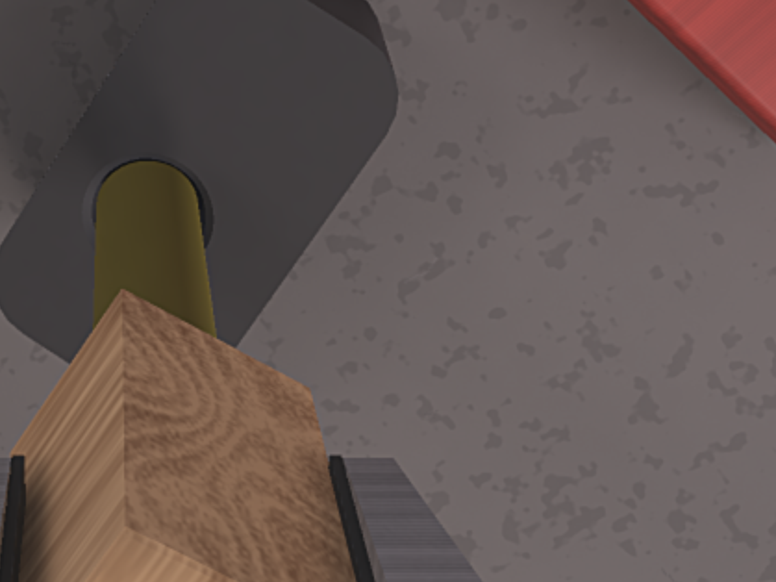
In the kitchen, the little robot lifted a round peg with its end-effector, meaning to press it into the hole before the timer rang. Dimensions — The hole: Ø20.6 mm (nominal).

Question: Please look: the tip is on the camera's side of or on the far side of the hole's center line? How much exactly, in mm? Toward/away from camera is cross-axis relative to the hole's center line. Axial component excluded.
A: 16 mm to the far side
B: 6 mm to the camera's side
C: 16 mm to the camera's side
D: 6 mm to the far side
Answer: B

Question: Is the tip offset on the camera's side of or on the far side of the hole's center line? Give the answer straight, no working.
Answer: Camera's side

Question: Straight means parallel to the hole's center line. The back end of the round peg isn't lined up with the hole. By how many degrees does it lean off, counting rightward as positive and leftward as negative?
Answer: +10°

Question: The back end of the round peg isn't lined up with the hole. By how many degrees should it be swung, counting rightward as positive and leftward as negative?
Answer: -10°

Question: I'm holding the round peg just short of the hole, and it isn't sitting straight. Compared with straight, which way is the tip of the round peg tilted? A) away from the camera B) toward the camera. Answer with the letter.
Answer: B

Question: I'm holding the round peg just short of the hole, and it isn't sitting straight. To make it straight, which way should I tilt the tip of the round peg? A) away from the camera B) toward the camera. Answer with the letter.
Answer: A

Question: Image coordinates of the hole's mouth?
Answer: [147, 216]

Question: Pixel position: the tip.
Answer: [147, 207]

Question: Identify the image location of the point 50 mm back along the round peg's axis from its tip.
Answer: [157, 387]

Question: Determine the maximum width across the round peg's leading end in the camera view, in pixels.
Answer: 101 px

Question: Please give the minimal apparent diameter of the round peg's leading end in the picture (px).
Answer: 91 px

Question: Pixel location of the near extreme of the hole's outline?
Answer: [165, 164]

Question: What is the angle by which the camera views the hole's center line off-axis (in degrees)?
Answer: 21°

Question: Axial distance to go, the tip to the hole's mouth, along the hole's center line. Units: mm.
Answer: 12 mm

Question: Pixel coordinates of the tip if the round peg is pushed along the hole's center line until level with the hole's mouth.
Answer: [155, 183]

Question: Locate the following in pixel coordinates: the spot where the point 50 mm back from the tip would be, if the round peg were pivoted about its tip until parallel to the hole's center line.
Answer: [100, 341]
